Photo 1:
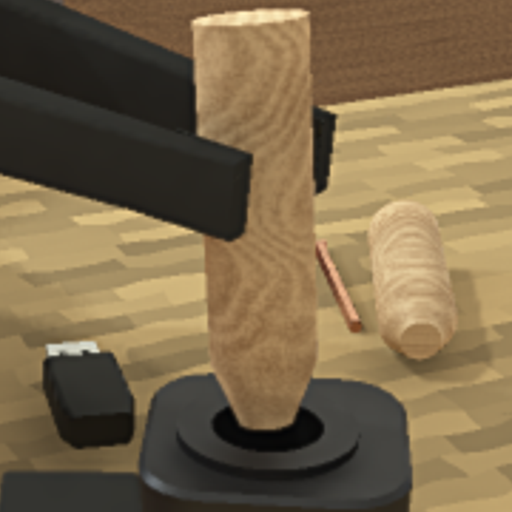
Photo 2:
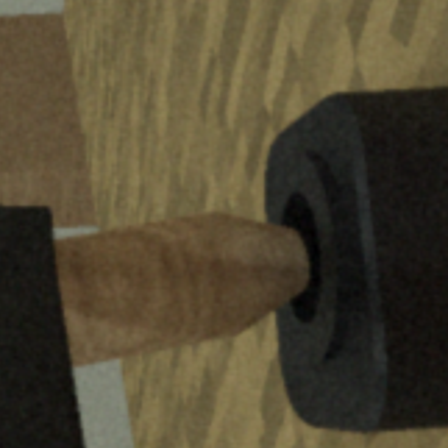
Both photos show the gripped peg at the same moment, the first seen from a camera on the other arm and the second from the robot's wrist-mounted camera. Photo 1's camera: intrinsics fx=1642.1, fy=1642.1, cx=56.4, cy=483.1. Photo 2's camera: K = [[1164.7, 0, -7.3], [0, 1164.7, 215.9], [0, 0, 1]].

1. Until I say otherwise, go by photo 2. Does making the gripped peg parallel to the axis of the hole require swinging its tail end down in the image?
No
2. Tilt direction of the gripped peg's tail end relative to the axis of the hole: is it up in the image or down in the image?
Down
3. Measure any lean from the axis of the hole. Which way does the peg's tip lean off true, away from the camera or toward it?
Away
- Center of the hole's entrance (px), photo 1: [267, 425]
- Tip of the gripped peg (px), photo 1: [266, 420]
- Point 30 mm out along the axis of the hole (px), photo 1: [276, 268]
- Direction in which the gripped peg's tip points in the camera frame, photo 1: [0.08, 0.93, 0.37]
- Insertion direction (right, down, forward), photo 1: [0.02, 0.87, 0.50]
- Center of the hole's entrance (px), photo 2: [299, 257]
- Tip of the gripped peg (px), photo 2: [294, 259]
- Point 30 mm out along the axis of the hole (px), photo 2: [101, 269]
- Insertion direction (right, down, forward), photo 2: [1.00, -0.06, 0.04]
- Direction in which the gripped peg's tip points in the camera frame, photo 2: [0.97, -0.17, 0.15]
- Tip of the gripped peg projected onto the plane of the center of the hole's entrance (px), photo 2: [300, 259]
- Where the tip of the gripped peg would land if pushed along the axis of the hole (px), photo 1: [266, 424]
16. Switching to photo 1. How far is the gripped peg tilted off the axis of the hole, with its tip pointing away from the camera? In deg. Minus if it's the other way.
-7.4
